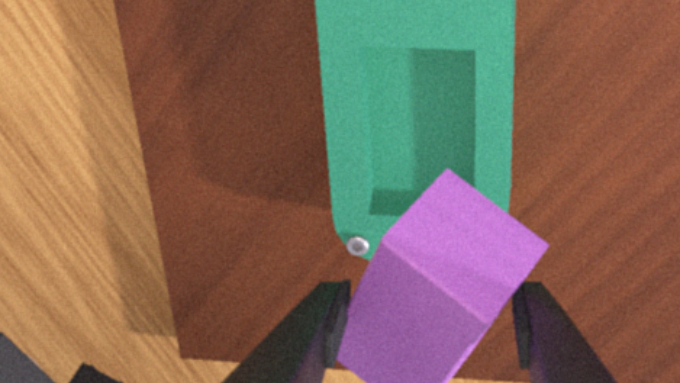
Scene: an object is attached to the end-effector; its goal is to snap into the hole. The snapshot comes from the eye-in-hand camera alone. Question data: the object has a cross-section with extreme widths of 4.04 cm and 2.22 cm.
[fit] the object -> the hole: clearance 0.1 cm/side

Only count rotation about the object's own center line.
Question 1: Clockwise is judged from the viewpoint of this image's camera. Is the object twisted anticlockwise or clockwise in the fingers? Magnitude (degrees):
22 degrees clockwise
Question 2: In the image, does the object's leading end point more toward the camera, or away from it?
Away
